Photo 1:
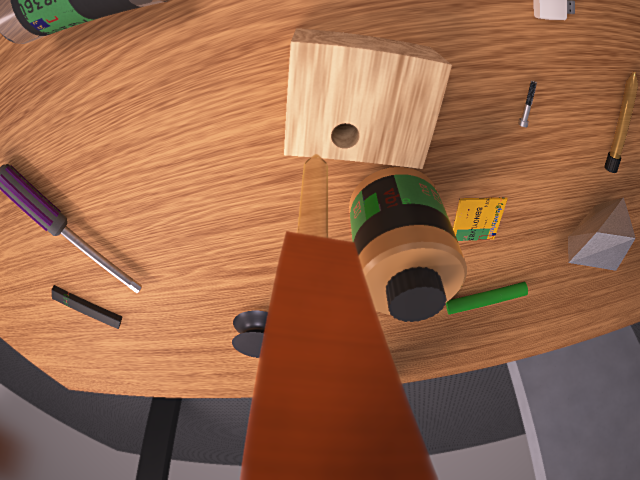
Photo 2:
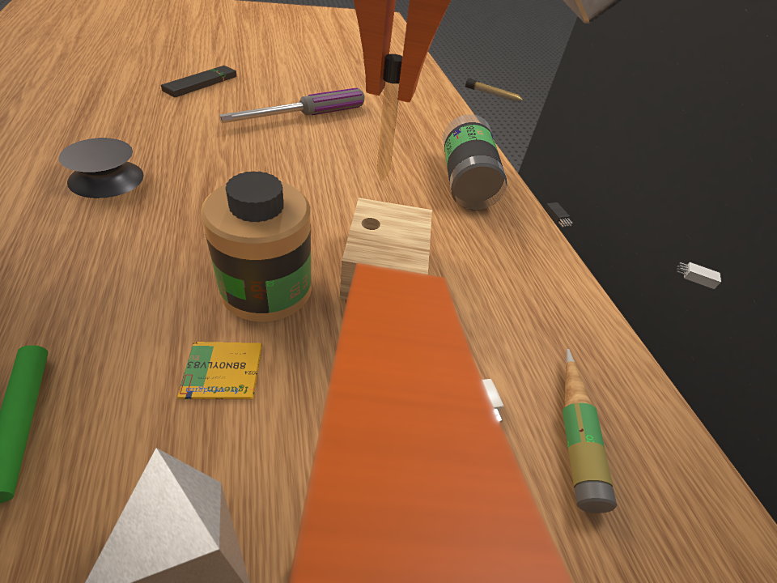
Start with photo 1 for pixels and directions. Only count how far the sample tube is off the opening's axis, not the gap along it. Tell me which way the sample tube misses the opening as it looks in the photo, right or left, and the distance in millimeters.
Left, 12.0 millimeters
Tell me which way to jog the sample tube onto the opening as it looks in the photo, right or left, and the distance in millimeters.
Right, 12.0 millimeters
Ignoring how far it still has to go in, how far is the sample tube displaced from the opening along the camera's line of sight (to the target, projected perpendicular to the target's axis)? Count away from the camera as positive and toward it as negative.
-5.4 mm
